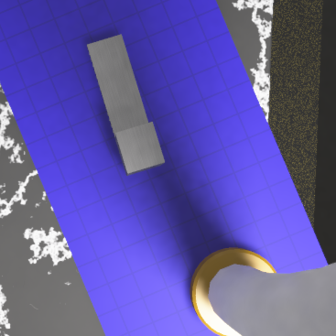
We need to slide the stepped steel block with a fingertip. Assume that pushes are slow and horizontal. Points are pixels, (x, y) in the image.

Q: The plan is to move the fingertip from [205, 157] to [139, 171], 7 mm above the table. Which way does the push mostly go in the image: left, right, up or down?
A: left

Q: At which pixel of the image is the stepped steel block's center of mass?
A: [130, 124]

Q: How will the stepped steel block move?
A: It slides, and turns clockwise by about 20° (seen from above).
